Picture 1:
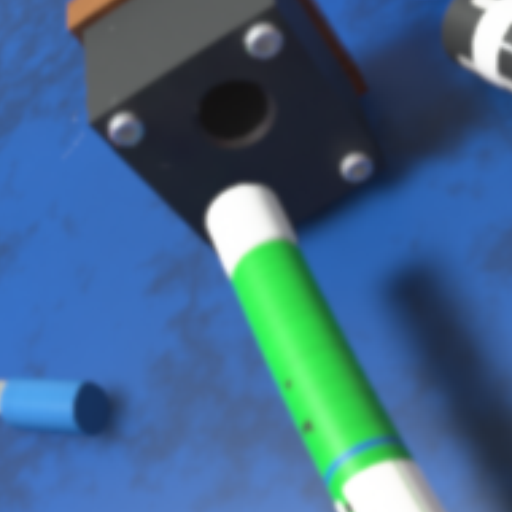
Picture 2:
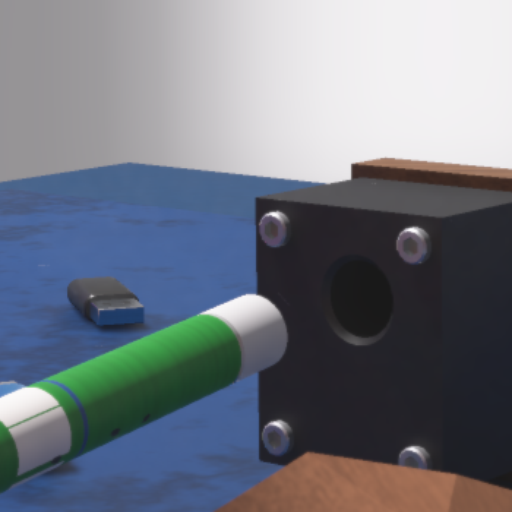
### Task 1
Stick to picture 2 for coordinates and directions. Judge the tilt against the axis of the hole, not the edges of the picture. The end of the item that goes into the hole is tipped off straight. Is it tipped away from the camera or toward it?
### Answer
away
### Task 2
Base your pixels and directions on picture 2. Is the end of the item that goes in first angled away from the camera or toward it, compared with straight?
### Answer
away
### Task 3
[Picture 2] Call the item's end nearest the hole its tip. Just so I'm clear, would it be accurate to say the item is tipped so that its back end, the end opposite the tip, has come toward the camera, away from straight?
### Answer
Yes
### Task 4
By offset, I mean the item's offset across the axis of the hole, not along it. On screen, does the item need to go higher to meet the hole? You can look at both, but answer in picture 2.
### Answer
Yes
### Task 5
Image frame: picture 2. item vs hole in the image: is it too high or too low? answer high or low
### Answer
low
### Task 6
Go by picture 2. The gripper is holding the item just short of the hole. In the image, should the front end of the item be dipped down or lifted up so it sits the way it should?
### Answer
down
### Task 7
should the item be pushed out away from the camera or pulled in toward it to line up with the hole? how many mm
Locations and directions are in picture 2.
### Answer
pulled in toward the camera, 5.0 mm
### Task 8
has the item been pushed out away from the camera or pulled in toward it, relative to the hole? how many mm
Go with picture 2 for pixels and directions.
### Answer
pushed out away from the camera, 5.0 mm
